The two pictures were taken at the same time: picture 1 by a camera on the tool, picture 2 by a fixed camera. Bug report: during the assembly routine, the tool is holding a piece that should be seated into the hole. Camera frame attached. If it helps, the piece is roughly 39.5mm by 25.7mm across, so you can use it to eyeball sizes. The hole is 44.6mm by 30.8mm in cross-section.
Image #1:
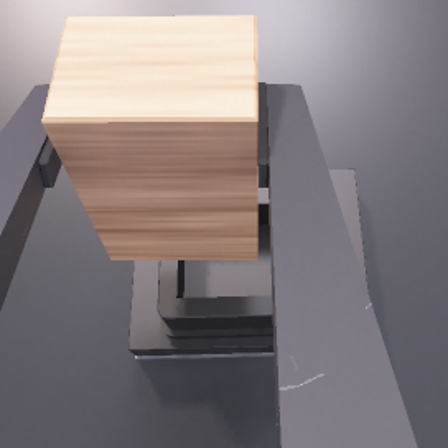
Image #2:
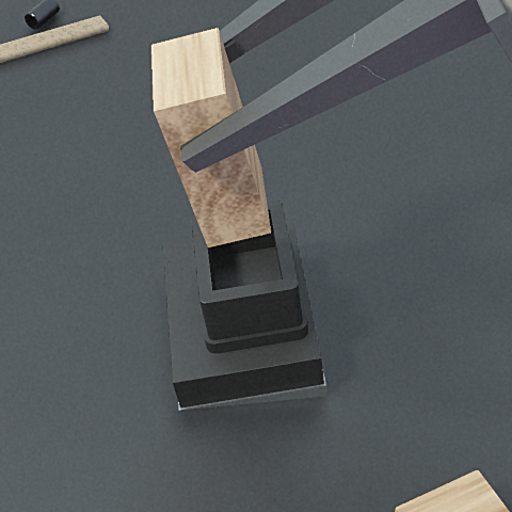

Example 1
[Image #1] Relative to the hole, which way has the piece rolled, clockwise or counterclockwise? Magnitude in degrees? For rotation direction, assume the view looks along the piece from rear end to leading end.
Clockwise, 1°
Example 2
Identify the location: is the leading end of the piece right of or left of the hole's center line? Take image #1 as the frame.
Left
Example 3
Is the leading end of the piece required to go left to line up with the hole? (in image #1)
No
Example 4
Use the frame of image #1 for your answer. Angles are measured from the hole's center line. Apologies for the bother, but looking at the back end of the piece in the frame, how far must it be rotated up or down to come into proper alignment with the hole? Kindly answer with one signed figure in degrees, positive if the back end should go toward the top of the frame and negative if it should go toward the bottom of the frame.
-7°
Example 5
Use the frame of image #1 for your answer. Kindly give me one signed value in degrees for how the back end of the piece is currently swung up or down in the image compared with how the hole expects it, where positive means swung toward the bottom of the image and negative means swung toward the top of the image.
-7°
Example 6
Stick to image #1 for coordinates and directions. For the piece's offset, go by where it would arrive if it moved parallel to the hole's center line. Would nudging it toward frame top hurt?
No
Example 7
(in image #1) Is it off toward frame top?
No
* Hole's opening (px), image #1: (244, 248)
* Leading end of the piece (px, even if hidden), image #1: (187, 216)
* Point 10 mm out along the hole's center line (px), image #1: (244, 240)
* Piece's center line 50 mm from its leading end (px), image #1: (167, 122)
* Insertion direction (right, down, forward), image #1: [0.00, 0.50, 0.87]
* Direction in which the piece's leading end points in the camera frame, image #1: [0.01, 0.60, 0.80]
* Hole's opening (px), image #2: (242, 248)
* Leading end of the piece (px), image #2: (236, 207)
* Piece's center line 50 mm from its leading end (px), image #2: (202, 112)
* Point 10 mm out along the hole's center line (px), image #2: (239, 233)
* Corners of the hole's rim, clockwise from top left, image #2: (204, 220), (269, 209), (282, 279), (212, 290)
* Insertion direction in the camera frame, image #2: [0.11, 0.67, 0.74]
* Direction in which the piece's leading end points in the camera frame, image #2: [0.22, 0.64, 0.74]
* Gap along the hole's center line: 40 mm
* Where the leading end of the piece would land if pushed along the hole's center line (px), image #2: (248, 273)
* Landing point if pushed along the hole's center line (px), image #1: (197, 252)
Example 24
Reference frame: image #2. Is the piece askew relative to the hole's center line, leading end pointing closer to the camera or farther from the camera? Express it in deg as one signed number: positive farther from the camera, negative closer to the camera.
0
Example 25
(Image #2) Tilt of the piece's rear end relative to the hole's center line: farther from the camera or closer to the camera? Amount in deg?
0°
